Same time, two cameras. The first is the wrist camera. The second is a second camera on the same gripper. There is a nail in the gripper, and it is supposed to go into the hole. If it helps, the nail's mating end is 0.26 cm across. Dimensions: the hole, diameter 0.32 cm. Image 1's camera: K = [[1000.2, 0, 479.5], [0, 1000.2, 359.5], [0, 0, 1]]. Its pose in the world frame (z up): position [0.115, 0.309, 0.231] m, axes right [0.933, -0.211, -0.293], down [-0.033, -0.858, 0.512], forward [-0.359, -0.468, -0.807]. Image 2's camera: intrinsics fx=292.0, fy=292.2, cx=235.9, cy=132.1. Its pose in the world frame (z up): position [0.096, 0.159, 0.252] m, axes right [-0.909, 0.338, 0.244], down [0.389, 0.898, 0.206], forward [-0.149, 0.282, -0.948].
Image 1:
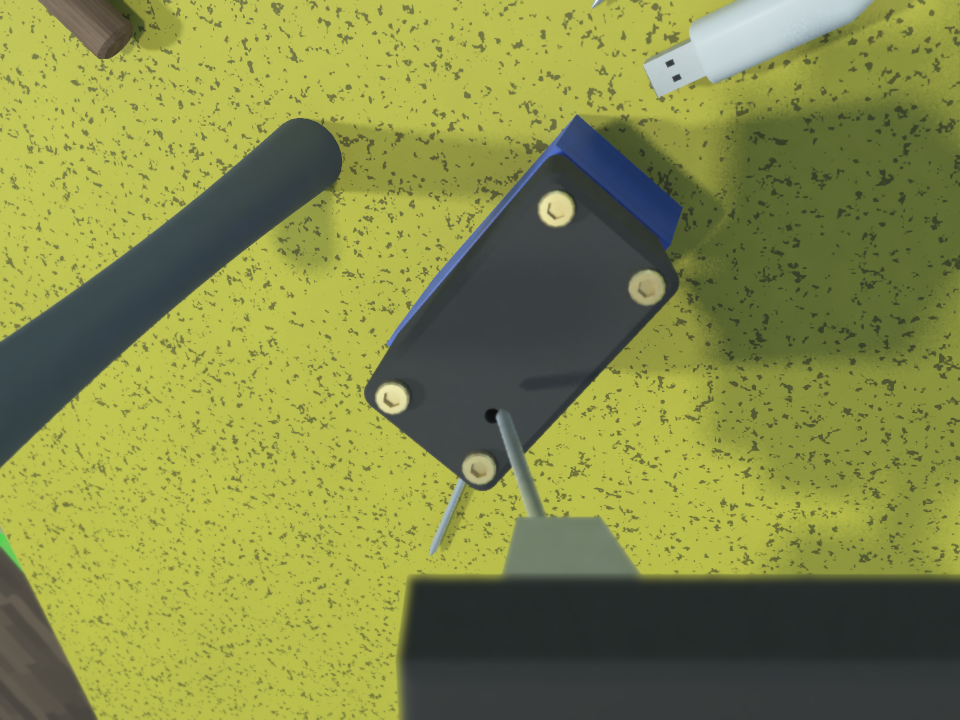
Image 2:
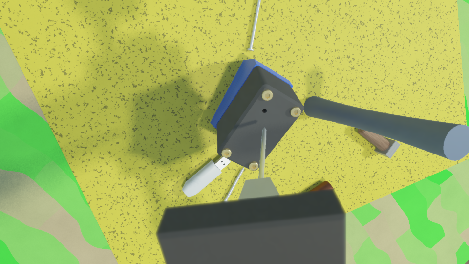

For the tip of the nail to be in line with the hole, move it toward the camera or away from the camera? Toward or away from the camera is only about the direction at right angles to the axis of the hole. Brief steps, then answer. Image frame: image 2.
Image 2: tip at (264, 127), hole at (264, 110)
Image 1: tip at (500, 409), hole at (492, 415)
Let g be the gap along the axis, d the offset away from image 2's camera, and s the offset to the right in image 2
s ≈ -3.4 mm
In image 2 it looks 9.7 mm out along the axis: 0.45 g + 0.89 d + 0.02 s = 9.7
In image 1 it looks -1.5 mm out along the axis: 0.35 g - 0.87 d + 0.35 s = -1.5
Solving: g = 11.7 mm, d = 5.1 mm
=> toward
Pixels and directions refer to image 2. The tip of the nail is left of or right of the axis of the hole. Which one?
left
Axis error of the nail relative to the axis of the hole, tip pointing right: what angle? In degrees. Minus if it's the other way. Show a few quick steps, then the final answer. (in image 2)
Tip at (264, 127)
30 mm back along its center line: (262, 154)
If it were straight, that would be at (273, 154)
The difference has a component of 9.9 px left
At about 1.89 px/mm, that's 9.9 / 1.89 = 5.2 mm
Its rear end leans asin(5.2 / 30) = 10° that way, so its tip points right
=> 10
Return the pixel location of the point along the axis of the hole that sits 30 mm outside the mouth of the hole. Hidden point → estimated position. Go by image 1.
(480, 475)
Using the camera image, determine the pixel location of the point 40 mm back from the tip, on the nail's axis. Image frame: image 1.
(533, 504)
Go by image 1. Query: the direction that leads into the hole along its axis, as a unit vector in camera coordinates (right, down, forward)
[0.08, -0.29, 0.95]
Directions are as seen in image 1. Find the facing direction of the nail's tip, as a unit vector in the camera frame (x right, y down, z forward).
[-0.10, -0.31, 0.95]
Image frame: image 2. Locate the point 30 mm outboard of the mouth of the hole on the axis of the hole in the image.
(272, 133)
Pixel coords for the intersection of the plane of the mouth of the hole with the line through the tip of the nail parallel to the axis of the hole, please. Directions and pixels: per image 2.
(261, 118)
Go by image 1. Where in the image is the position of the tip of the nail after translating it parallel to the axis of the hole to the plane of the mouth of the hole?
(504, 389)
